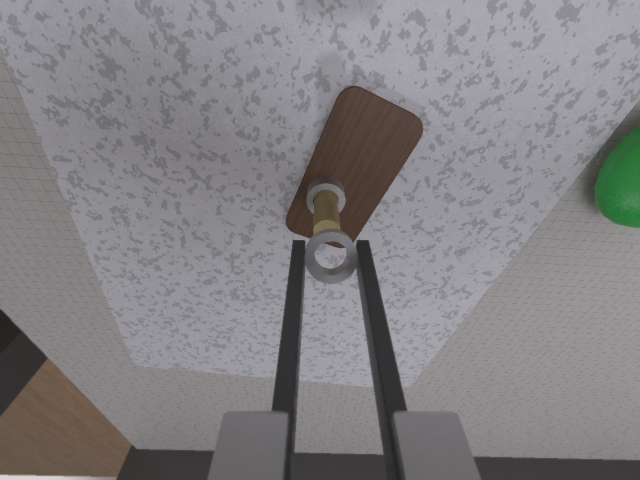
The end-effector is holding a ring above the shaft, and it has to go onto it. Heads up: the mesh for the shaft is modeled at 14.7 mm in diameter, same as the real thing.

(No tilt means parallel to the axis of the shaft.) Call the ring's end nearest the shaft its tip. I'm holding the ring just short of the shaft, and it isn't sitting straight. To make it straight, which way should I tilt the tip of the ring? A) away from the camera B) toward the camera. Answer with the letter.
B

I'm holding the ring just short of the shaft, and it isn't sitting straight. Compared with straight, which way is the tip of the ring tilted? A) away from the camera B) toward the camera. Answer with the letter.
A

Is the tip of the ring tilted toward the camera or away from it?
away

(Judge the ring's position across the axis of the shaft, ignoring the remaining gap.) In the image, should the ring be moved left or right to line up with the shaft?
Left

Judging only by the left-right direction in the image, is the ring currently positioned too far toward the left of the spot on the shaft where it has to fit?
No

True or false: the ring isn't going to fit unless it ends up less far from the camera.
True

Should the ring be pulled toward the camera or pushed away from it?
pulled
